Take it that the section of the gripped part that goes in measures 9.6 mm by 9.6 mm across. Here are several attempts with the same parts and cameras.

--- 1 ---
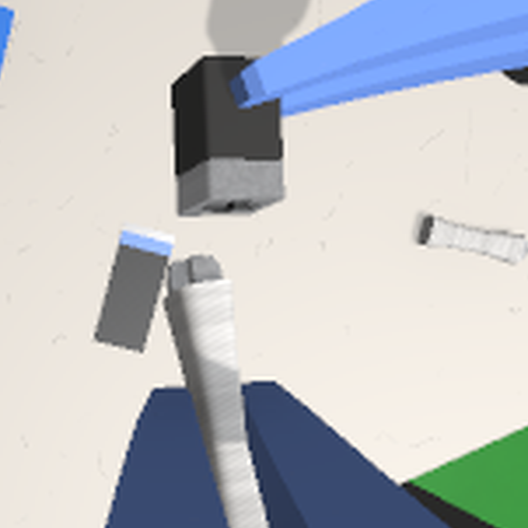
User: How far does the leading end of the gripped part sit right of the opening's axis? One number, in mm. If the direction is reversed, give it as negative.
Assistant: -7.4
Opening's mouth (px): [229, 207]
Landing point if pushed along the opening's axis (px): [188, 207]

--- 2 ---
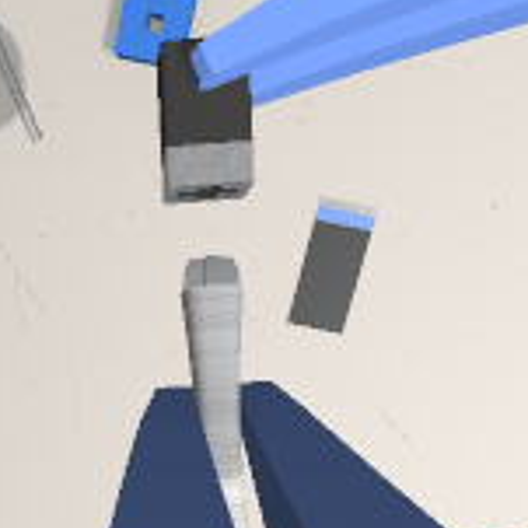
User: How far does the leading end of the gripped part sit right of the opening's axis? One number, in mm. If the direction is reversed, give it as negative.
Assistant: 0.0
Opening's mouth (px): [206, 193]
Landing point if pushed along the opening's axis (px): [206, 193]

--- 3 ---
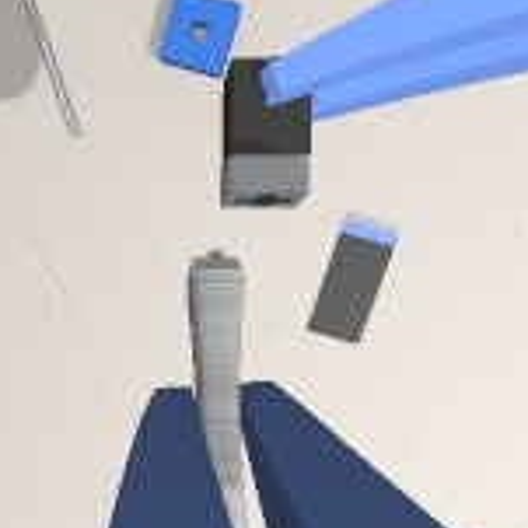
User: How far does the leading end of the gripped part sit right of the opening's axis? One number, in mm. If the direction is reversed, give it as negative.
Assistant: -8.7
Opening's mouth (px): [262, 200]
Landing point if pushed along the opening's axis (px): [216, 195]

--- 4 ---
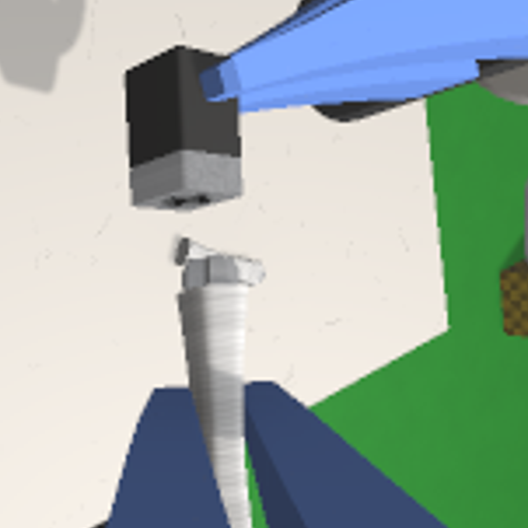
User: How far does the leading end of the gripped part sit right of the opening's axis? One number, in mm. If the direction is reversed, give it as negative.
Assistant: 3.7
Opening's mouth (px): [186, 201]
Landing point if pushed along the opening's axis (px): [206, 194]

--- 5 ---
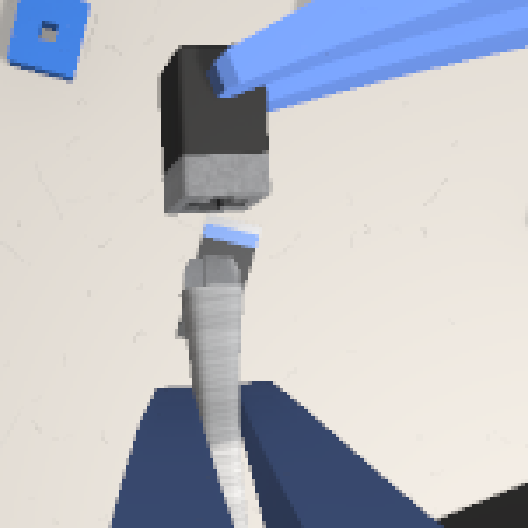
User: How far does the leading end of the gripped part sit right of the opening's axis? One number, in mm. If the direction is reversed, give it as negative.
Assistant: -1.5
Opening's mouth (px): [215, 204]
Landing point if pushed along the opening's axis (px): [207, 209]

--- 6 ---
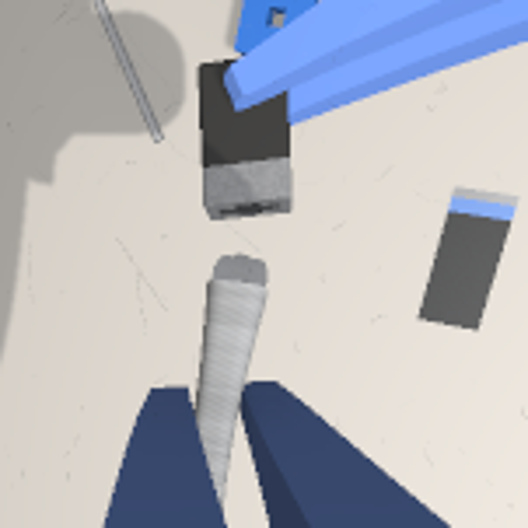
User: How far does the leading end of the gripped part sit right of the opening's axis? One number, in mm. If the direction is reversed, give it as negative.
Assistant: -1.4
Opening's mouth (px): [249, 209]
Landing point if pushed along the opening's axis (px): [241, 208]

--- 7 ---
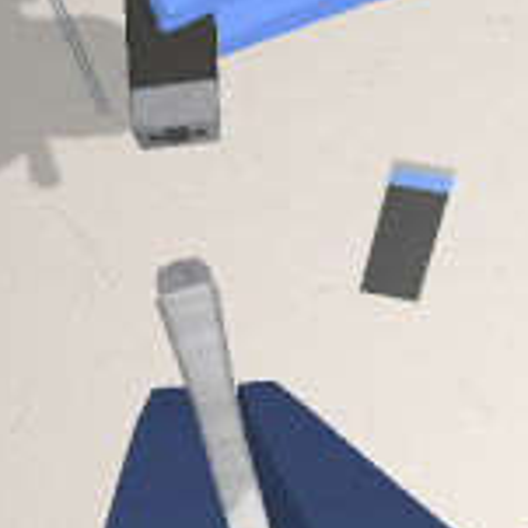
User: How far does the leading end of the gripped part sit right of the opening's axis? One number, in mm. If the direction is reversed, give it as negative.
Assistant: -0.8
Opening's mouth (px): [177, 135]
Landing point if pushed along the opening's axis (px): [172, 132]
